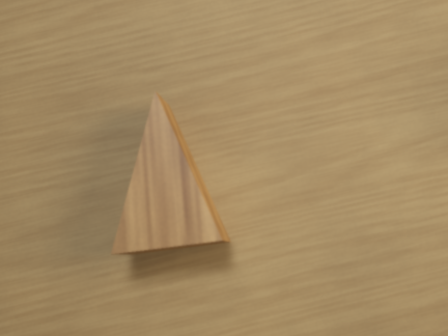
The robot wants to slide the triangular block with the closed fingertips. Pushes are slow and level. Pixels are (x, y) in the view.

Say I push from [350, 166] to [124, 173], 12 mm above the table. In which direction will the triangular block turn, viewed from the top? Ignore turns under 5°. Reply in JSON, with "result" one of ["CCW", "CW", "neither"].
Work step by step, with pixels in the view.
In the view, it goes mostly left.
The center of mass is at [170, 196].
The push's line passes above the center of mass.
Pushing left, above the center of mass, turns it counterclockwise.
Answer: {"result": "CCW"}
